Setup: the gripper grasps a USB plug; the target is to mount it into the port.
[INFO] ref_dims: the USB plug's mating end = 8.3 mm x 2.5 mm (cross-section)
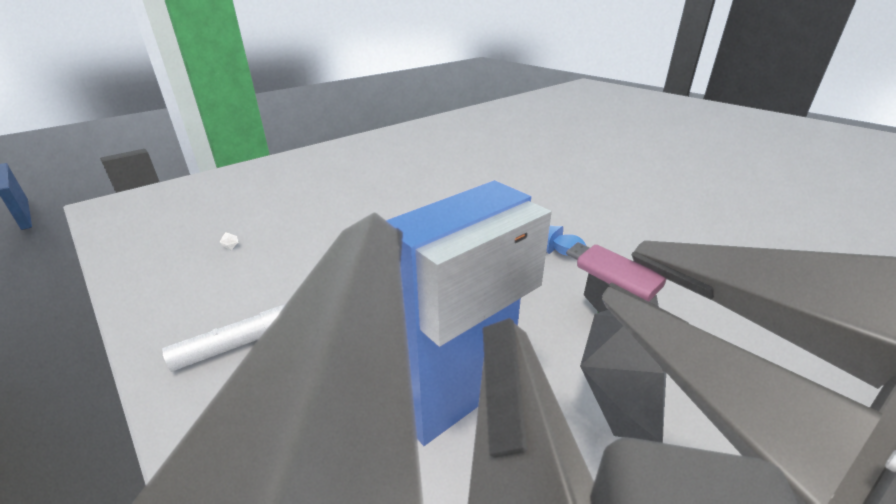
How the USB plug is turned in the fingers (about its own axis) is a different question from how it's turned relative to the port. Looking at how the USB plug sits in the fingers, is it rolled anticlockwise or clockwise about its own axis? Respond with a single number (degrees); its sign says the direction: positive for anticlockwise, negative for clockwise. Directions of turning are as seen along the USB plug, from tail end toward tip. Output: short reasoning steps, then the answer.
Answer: Across its tip, its midline runs from (565, 253) to (578, 243)
Square in the fingers, that would run from (566, 255) to (577, 240)
So it's rolled about 25° clockwise
Final answer: -25
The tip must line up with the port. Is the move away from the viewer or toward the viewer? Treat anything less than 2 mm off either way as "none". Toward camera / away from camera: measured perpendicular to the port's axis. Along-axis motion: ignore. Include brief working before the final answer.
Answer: Tip at (572, 248), port at (521, 237)
Gap along the axis ≈ 27.3 mm
Pushed straight in, it lands at (522, 223)
Its miss has a component of 5.5 px toward the viewer
Scale that way ≈ 1.22 px/mm
Offset = 5.5 / 1.22 = 4.5 mm
Final answer: Away
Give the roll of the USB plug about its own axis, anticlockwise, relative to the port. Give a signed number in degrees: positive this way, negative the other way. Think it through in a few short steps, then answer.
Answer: Across its tip, its midline runs from (565, 253) to (578, 243)
Matched to the port, that would run from (565, 251) to (578, 244)
So it's rolled about 12° anticlockwise
Final answer: 12
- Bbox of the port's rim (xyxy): [514, 232, 527, 243]
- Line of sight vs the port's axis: 57°
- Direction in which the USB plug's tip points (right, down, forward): [-0.64, -0.41, 0.65]
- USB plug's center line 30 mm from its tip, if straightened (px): (639, 281)
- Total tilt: 0°
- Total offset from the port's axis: 7.6 mm
